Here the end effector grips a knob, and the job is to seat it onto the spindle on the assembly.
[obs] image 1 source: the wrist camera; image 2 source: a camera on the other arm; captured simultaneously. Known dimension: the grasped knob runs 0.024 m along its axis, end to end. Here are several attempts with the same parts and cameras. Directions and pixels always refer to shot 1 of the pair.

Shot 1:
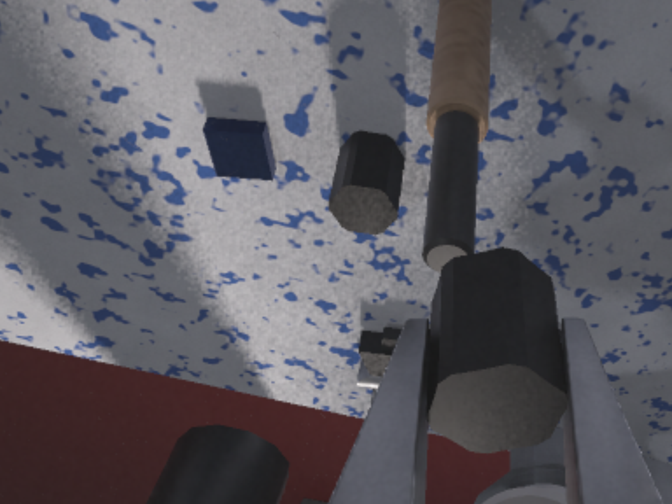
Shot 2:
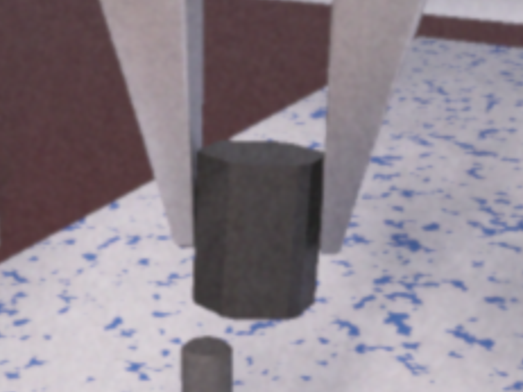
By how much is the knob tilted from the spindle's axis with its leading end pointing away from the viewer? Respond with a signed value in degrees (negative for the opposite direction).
8
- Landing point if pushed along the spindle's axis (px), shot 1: (493, 258)
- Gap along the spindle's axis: 8 mm

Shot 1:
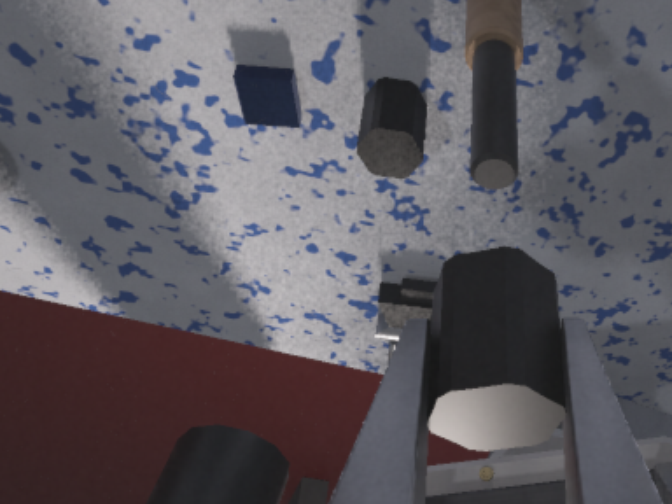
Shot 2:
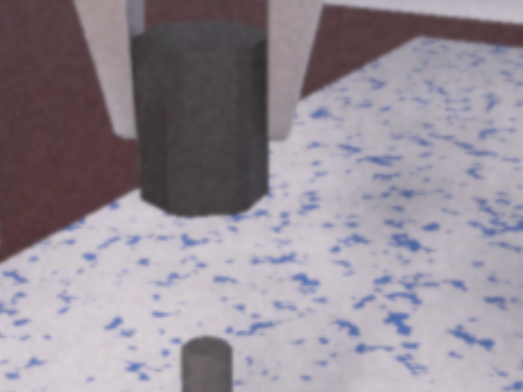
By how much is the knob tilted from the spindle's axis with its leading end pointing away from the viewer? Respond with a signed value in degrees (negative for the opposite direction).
0
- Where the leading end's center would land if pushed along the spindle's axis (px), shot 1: (494, 174)
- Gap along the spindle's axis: 25 mm

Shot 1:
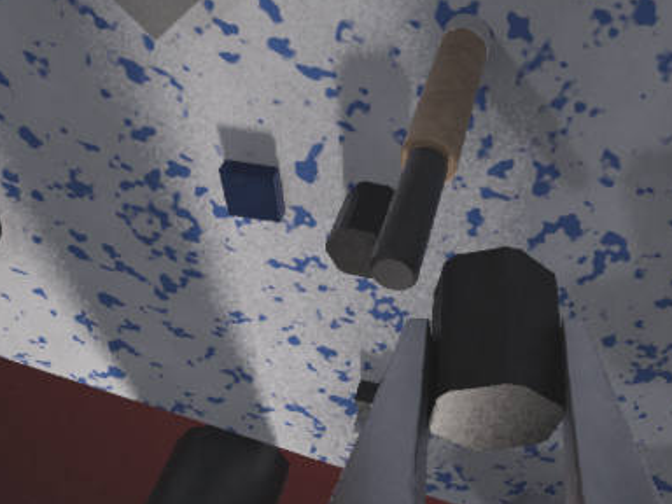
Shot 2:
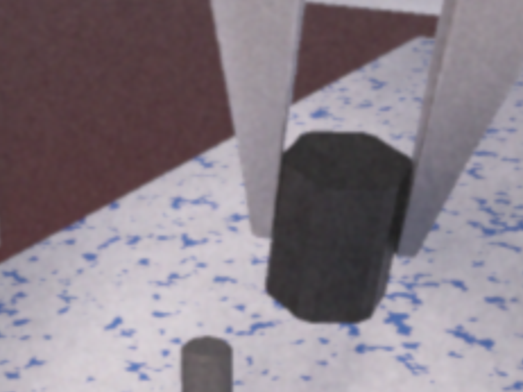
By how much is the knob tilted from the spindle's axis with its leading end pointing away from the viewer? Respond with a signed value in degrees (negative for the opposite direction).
-7
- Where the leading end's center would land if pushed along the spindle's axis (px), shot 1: (500, 255)
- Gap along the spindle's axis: 8 mm
